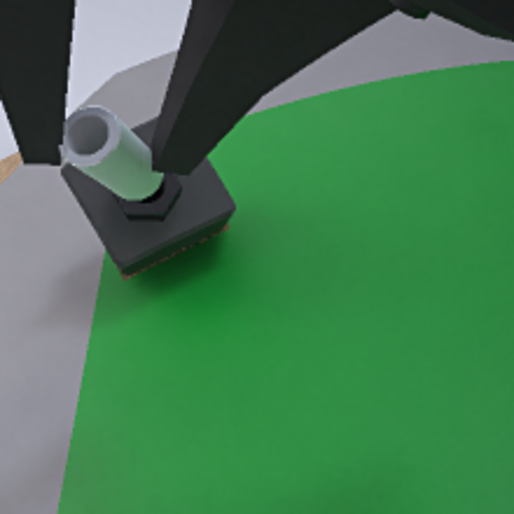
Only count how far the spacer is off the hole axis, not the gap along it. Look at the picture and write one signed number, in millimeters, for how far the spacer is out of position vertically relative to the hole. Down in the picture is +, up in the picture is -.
+10.8 mm
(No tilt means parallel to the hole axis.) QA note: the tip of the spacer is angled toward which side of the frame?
Right
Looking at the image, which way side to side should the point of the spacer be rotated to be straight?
Left
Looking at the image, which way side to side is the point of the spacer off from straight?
Right
